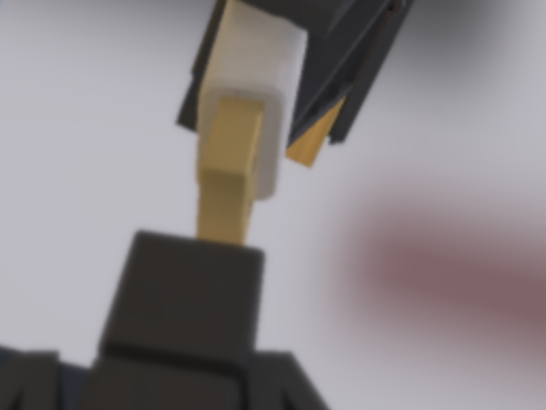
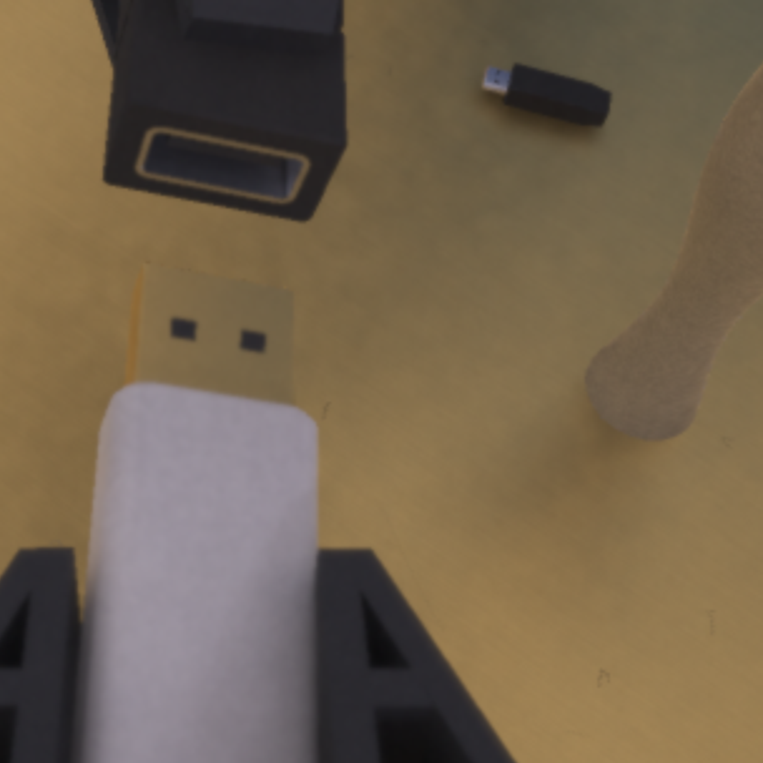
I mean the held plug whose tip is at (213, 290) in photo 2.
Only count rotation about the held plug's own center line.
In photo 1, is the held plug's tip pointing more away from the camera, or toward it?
toward
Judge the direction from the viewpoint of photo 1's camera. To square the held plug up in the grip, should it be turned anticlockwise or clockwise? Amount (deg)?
14° clockwise
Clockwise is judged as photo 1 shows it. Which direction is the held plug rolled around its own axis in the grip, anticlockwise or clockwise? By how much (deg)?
14° anticlockwise
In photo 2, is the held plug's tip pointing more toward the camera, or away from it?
away
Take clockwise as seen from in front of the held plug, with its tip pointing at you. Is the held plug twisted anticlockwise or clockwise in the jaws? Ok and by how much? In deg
14° anticlockwise
